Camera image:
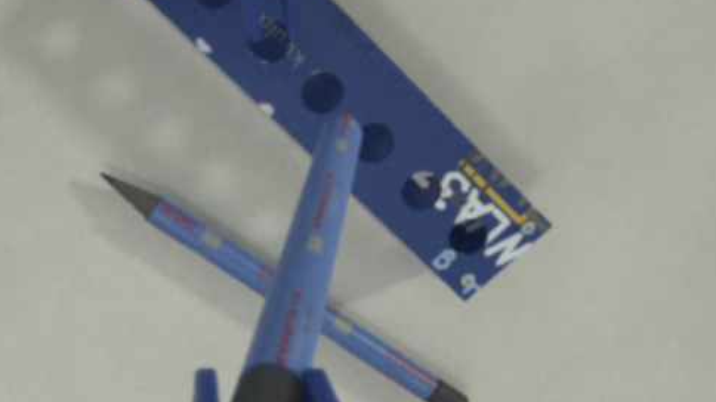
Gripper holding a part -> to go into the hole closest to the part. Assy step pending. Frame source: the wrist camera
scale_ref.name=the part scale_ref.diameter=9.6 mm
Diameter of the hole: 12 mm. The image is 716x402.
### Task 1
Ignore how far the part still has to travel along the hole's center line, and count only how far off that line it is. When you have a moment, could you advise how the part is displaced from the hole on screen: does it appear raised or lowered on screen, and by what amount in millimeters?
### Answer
Raised, 1.8 mm
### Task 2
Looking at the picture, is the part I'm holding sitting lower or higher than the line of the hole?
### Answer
higher
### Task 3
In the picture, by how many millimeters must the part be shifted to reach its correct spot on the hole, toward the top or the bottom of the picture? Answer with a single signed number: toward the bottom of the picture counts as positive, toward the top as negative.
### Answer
+1.8 mm
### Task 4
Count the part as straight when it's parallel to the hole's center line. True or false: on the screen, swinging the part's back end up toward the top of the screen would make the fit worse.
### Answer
False
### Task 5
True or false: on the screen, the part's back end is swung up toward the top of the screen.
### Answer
False
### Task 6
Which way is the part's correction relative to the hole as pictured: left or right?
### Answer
Left
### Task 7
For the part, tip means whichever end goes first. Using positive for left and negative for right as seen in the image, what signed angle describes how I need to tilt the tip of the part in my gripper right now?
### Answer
14°
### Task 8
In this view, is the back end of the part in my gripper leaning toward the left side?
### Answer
Yes
